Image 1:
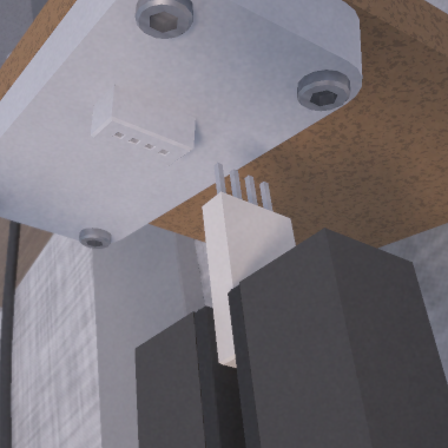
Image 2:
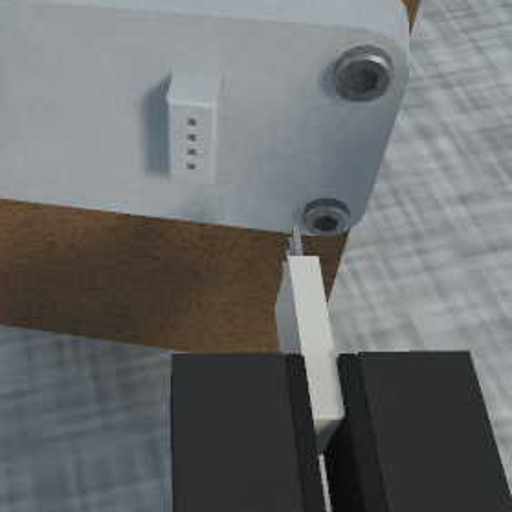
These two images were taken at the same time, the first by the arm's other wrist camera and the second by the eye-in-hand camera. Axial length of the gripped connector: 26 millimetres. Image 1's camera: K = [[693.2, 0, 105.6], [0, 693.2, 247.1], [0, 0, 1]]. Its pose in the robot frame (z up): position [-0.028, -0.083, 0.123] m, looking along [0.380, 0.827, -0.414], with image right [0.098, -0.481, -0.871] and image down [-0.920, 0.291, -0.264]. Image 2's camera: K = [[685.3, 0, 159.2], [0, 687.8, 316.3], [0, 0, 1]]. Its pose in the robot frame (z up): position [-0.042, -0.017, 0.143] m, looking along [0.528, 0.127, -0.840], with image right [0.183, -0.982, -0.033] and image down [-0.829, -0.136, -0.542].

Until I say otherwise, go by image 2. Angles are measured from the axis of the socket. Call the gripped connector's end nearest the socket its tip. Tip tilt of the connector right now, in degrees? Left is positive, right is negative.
+11°

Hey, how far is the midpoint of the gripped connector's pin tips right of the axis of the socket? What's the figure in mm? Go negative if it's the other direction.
14.7

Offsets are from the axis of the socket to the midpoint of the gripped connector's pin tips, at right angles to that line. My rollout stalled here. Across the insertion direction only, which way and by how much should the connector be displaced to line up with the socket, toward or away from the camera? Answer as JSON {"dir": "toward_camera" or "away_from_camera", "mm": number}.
{"dir": "toward_camera", "mm": 6.1}

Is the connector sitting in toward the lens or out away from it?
out

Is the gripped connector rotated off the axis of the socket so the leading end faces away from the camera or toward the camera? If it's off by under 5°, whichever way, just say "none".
none
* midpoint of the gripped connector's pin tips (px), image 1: [241, 174]
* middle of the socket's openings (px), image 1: [141, 144]
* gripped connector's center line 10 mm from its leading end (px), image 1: [251, 240]
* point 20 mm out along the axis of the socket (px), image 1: [130, 272]
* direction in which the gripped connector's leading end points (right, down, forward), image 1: [-0.01, -0.85, 0.53]
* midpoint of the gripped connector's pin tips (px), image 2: [289, 245]
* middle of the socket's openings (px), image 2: [190, 146]
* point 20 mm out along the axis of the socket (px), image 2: [162, 268]
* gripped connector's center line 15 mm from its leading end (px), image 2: [304, 347]
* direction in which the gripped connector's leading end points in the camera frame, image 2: [-0.01, -0.85, 0.53]
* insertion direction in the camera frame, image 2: [0.18, -0.83, 0.53]
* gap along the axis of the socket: 8.8 mm
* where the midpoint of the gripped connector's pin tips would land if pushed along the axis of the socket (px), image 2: [295, 195]
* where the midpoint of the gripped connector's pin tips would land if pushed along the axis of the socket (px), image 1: [242, 115]

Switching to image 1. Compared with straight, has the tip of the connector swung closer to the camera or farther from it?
farther

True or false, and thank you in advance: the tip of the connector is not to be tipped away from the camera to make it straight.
True
